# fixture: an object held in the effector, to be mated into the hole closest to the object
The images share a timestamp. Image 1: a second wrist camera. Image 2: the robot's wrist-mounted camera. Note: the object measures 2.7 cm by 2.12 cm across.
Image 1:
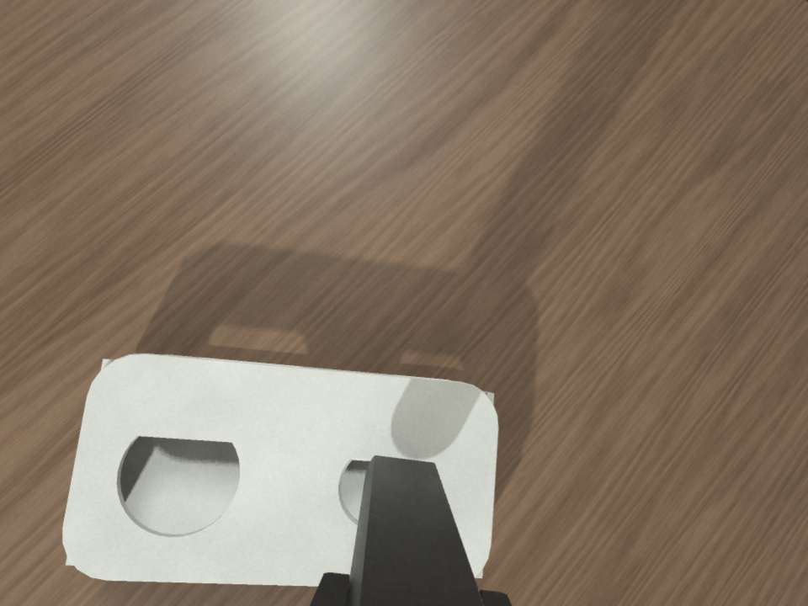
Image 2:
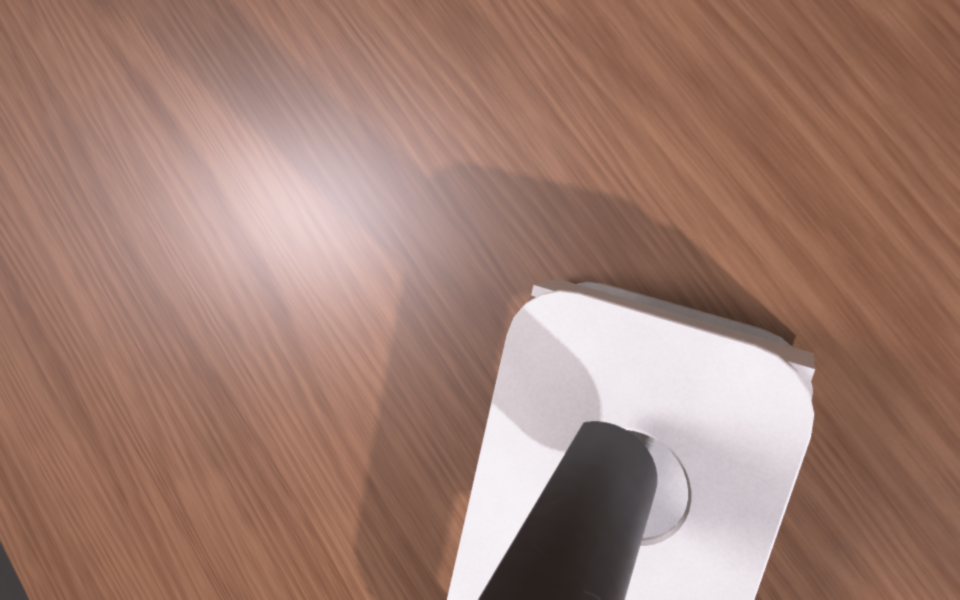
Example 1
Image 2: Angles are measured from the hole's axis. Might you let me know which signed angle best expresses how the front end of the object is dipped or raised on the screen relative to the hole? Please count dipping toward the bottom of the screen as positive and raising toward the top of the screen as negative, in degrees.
-7°
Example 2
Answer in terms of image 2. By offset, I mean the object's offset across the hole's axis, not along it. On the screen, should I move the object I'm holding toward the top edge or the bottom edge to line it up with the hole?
bottom
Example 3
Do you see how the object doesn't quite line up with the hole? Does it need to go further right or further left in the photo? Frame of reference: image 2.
It needs to go further right.
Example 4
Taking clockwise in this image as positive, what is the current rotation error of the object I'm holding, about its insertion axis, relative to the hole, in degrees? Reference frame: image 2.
+2°
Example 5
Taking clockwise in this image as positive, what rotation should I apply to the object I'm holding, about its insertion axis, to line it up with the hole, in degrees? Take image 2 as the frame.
-2°
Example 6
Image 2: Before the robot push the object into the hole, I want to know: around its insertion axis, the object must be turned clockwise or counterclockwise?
Counterclockwise
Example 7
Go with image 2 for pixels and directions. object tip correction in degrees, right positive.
4
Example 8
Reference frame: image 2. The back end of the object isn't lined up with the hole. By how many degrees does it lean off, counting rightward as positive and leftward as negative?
+4°
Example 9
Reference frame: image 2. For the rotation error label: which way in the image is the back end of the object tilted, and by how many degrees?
Right, 4°
